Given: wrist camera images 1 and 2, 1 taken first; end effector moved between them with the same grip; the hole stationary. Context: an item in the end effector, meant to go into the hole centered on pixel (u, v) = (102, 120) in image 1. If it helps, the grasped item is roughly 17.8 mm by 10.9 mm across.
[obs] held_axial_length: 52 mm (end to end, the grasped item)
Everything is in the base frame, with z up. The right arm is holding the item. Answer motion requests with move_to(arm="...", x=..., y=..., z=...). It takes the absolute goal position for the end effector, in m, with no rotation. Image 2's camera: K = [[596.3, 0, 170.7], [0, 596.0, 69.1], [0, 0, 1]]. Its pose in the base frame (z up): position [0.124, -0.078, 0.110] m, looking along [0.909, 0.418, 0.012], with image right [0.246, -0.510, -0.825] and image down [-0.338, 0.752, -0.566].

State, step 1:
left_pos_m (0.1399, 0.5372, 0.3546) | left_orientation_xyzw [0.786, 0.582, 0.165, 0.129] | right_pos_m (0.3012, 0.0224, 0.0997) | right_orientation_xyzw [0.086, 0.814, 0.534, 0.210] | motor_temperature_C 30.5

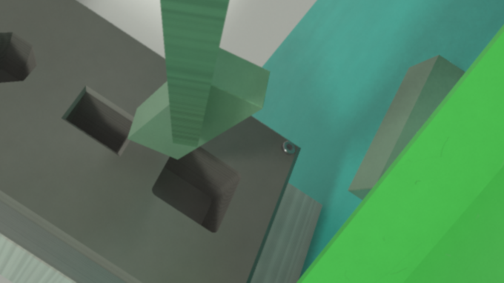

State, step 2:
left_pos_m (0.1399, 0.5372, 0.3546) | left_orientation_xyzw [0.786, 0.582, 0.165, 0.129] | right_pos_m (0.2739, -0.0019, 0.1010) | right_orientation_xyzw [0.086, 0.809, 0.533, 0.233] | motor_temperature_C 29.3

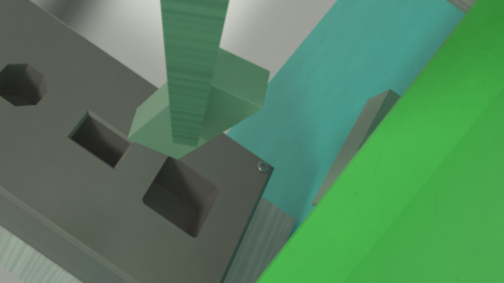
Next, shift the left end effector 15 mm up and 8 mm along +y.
move_to(arm="left", x=0.1399, y=0.5452, z=0.3696)
